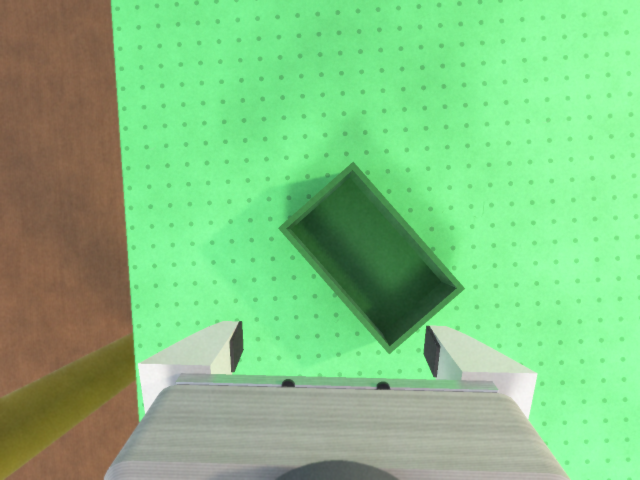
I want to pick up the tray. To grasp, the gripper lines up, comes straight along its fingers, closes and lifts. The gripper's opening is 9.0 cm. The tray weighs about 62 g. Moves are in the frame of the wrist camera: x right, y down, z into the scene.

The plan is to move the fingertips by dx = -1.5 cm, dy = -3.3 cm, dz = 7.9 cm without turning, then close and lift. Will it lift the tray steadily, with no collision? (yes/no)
yes

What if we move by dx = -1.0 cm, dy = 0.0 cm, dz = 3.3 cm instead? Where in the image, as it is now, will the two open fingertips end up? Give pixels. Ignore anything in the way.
[237, 320] and [390, 324]

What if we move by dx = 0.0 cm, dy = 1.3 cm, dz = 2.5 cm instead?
[252, 347] and [411, 350]

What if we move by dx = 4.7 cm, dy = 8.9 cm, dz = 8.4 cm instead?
[332, 426] and [456, 429]

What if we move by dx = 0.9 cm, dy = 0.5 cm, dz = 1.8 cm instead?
[266, 335] and [431, 339]

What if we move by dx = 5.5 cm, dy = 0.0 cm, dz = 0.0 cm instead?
[354, 335] and [536, 339]

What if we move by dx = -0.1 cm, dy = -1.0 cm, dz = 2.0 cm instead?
[249, 307] and [412, 310]

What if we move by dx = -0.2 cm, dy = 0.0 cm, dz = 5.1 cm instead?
[256, 314] and [397, 317]

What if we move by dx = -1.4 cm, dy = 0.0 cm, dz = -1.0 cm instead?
[209, 341] and [401, 345]
